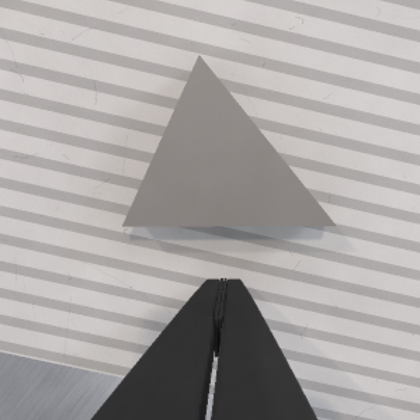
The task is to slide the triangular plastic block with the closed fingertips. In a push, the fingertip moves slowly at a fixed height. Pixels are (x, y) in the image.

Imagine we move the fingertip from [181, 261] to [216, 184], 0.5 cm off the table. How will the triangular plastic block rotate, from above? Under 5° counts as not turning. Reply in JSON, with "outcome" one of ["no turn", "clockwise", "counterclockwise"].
{"outcome": "no turn"}
